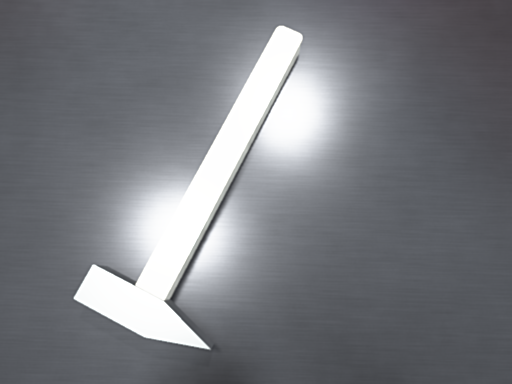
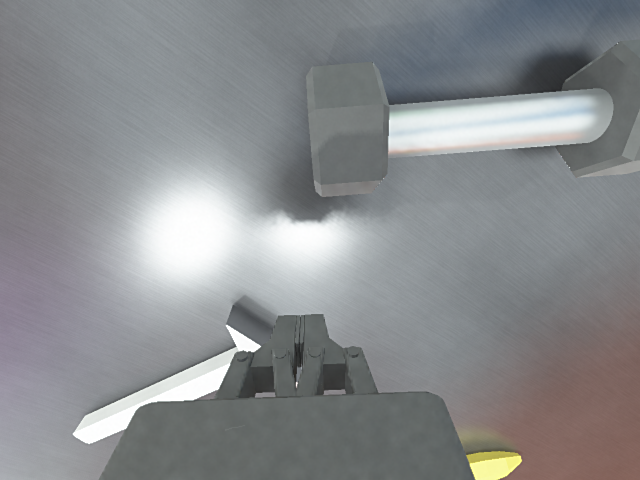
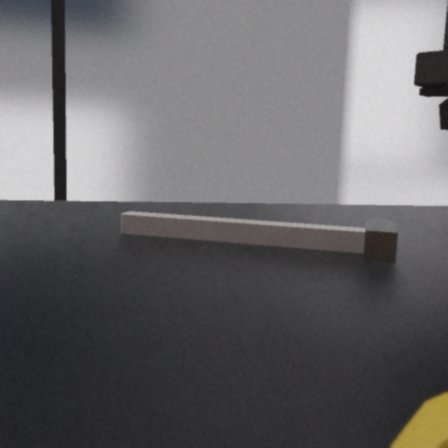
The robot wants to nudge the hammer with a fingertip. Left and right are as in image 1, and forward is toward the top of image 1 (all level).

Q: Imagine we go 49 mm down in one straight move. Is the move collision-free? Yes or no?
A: Yes
